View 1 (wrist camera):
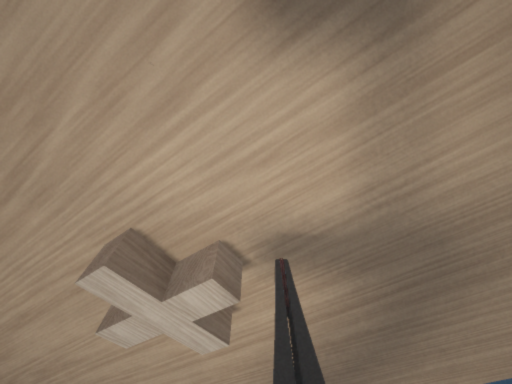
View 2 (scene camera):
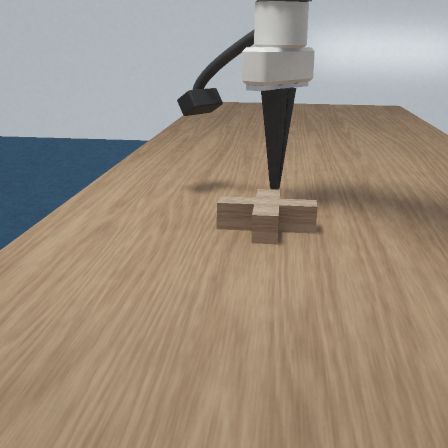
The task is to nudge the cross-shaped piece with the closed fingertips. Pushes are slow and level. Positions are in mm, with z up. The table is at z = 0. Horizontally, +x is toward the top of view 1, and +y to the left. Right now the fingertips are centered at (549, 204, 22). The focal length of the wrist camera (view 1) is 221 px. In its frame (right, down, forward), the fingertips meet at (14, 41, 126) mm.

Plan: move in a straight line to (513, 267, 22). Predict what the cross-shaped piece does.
It slides along with almost no turn.

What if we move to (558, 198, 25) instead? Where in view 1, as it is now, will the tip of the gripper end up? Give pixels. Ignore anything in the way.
(295, 256)

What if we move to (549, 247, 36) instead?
(200, 285)

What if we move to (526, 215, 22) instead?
(261, 287)
